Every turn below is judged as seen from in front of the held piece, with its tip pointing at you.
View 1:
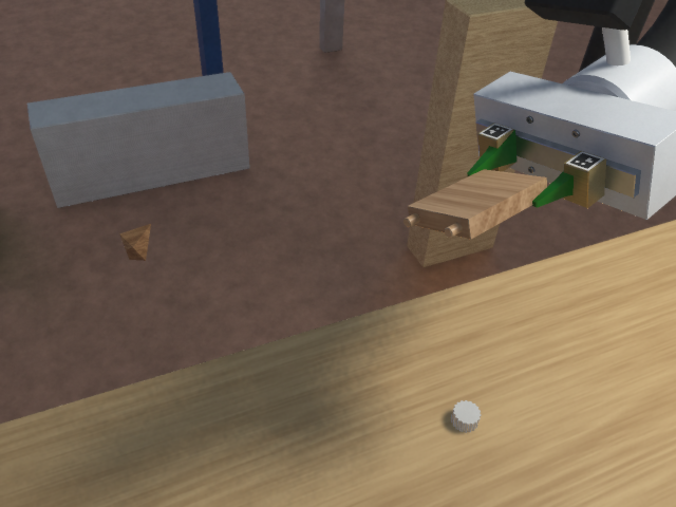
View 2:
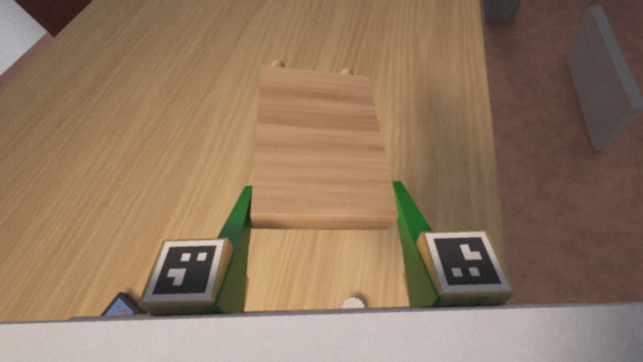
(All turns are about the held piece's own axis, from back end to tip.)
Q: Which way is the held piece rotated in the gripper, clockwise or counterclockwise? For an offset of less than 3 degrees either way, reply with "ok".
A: Counterclockwise
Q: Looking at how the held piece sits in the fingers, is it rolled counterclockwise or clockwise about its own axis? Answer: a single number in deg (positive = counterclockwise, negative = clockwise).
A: 12
